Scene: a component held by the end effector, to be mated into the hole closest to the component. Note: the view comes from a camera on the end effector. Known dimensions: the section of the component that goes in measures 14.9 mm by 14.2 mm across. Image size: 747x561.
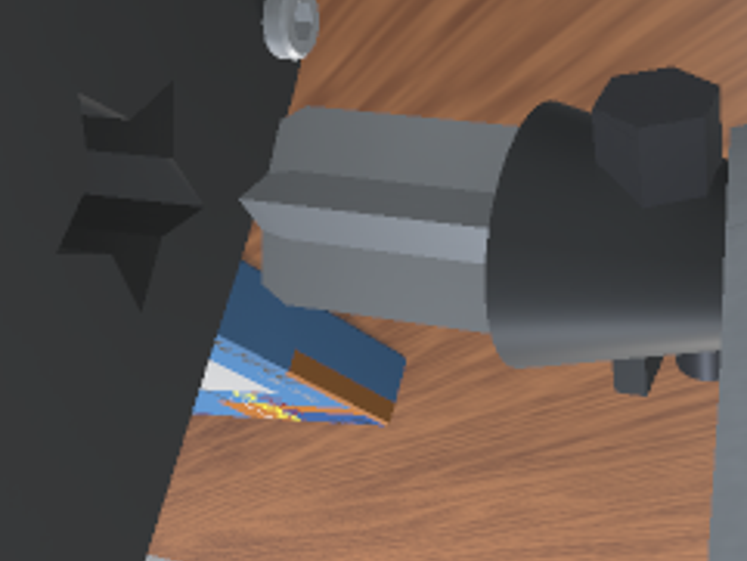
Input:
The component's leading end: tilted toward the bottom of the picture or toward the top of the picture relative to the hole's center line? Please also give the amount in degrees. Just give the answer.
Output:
1 deg up

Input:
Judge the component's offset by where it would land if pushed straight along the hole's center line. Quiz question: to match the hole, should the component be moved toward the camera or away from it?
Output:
Toward it

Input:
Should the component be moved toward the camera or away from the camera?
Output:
toward the camera
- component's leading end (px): (285, 204)
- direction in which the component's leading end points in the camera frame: [-0.96, -0.12, 0.26]
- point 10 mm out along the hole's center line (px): (251, 202)
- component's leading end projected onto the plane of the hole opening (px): (158, 190)
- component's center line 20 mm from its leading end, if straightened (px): (531, 230)
